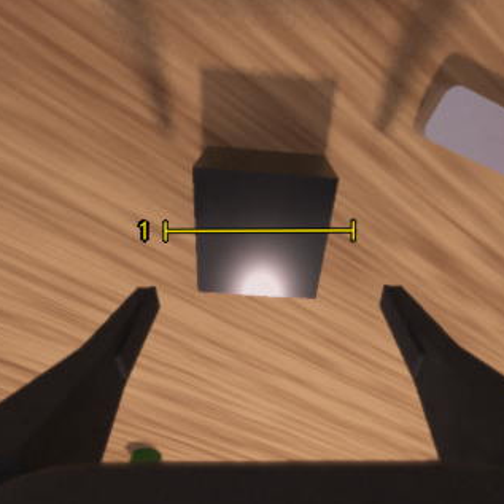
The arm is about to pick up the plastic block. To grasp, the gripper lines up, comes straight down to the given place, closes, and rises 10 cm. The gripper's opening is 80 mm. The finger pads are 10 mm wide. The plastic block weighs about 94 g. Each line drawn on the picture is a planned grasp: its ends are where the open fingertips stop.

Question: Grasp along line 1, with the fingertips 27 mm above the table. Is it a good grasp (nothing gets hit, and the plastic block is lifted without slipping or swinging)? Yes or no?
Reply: Yes
